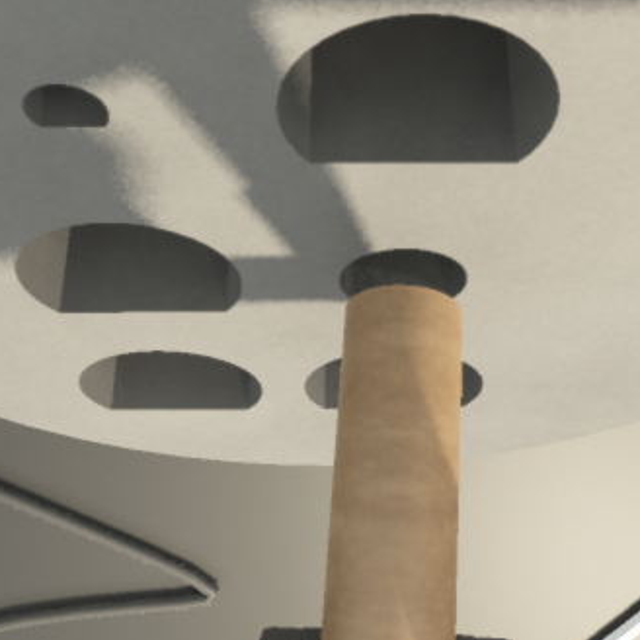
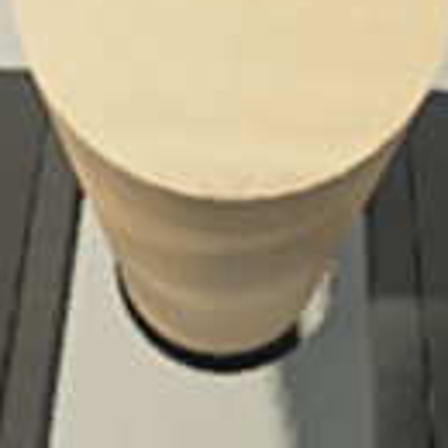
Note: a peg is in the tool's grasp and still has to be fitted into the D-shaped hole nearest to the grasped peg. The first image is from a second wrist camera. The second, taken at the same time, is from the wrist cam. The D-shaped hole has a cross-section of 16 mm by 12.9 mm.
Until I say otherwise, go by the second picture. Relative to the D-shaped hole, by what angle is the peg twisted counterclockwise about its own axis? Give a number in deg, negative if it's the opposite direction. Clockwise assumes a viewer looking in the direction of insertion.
1.2

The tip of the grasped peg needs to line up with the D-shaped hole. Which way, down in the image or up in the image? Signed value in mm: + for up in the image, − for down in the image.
0

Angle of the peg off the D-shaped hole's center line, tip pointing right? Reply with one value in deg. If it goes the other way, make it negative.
-3.8

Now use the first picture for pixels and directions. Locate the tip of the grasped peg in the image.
(403, 313)

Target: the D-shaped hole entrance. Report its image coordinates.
(403, 281)

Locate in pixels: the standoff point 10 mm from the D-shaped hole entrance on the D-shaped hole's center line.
(405, 354)

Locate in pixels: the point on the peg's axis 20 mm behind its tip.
(396, 469)

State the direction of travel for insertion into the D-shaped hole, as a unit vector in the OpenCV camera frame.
[-0.02, -0.90, 0.43]

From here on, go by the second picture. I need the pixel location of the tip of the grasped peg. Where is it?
(222, 241)

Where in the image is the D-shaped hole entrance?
(225, 254)

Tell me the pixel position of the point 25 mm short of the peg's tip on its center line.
(224, 199)

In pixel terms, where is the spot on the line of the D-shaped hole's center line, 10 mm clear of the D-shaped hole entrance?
(216, 240)

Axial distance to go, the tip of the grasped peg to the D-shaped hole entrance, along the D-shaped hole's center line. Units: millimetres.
4 mm

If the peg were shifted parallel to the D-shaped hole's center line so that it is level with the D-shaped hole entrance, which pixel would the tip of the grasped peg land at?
(225, 247)

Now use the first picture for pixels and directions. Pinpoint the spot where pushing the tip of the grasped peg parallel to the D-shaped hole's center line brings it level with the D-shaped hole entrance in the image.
(403, 283)
